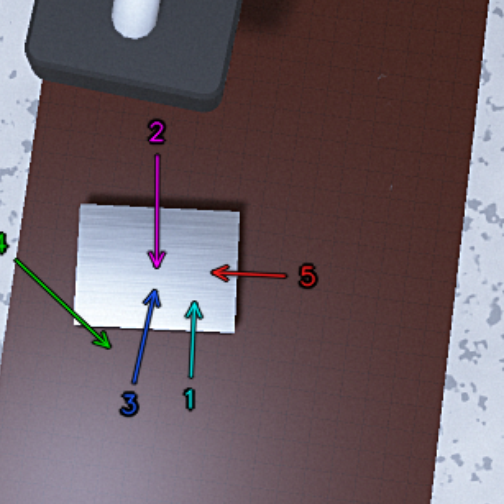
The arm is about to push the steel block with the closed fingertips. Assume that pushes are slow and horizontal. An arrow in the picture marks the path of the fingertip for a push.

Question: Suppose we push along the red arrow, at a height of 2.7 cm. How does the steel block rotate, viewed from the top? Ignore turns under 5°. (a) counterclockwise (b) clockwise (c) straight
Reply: c
